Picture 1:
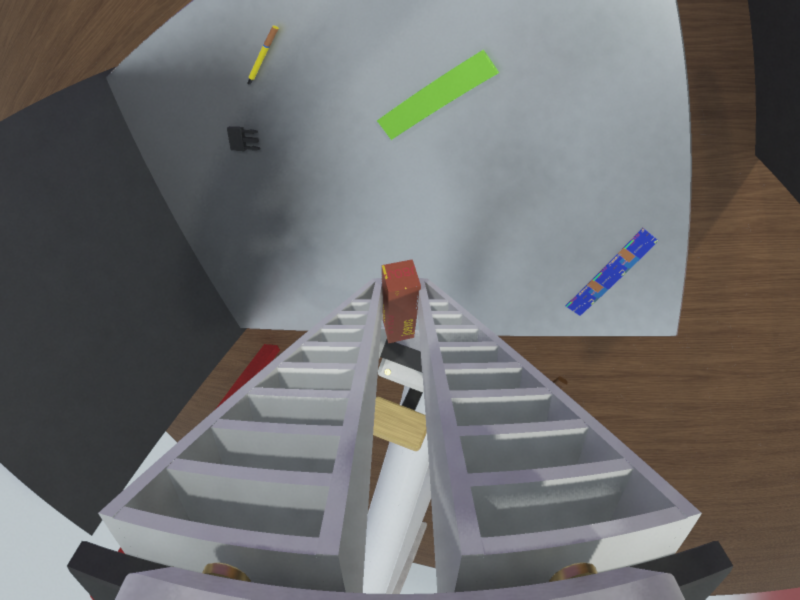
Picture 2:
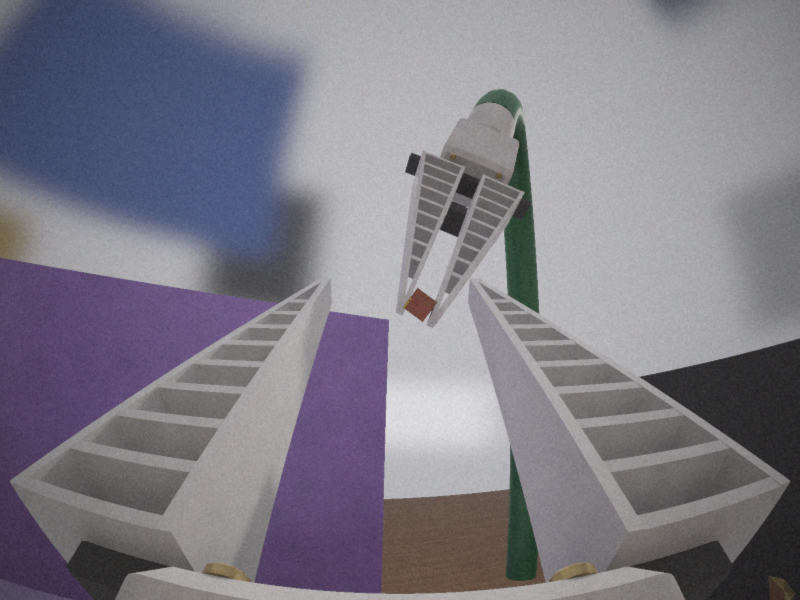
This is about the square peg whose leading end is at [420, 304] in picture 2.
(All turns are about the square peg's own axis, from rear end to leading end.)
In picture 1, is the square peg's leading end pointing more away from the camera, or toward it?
away
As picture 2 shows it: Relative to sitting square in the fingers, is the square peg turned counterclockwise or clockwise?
clockwise
